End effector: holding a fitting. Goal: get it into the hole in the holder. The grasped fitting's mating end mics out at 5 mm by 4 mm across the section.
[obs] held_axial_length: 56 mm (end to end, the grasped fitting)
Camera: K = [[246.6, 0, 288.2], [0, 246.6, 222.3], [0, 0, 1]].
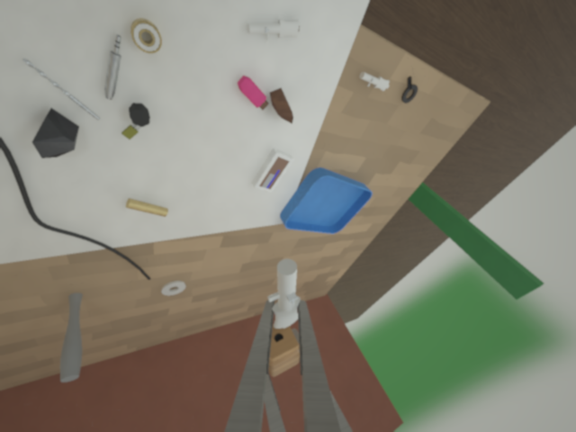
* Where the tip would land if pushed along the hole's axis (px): (286, 338)
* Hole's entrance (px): (278, 337)
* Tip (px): (286, 324)
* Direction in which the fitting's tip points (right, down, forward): [-0.01, 0.70, 0.72]
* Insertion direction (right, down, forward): [-0.01, 0.72, 0.69]
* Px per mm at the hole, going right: 1.7
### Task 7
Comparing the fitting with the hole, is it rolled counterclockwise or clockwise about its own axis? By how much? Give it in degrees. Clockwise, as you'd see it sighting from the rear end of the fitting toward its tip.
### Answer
Hard to tell from this view: somewhere between 11° clockwise and 18° counterclockwise. A closer look or another angle would help.
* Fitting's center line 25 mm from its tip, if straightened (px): (286, 301)
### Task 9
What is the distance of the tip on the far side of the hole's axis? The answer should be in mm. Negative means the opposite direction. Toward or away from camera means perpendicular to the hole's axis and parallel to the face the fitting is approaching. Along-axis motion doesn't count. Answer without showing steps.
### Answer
-0.5
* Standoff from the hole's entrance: 19.0 mm
